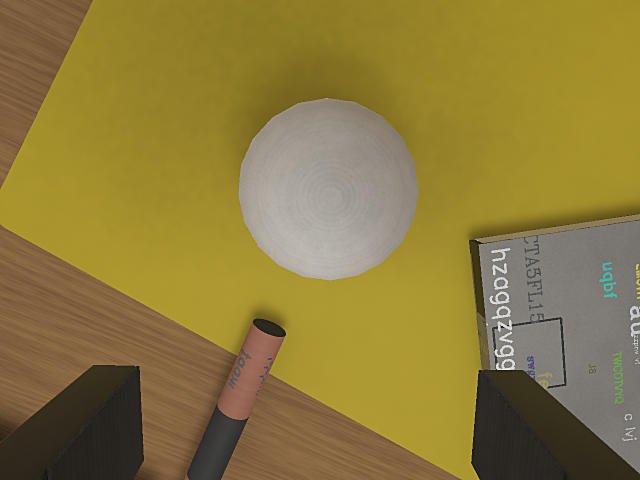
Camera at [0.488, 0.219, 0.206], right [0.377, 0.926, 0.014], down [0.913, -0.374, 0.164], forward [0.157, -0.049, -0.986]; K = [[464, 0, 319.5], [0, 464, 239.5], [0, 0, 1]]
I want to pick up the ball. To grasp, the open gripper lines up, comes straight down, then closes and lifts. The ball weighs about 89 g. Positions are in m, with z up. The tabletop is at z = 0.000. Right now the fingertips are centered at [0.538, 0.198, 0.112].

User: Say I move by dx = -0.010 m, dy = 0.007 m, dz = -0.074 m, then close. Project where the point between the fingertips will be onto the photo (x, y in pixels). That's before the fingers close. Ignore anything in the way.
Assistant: [317, 280]

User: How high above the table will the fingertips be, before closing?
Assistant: 0.038 m

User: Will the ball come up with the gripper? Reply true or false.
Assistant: false

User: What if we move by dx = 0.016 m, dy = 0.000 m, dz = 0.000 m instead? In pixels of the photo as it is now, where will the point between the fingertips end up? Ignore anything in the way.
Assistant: [334, 475]

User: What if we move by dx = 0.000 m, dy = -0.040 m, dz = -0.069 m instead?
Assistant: [209, 354]

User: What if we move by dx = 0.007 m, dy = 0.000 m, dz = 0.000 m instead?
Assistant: [321, 443]

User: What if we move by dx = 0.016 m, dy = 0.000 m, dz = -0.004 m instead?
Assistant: [335, 465]

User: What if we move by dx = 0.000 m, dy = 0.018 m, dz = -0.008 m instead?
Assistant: [381, 370]

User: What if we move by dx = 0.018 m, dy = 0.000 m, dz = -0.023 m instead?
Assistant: [335, 426]

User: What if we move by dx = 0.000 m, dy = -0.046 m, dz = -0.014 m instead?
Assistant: [143, 449]
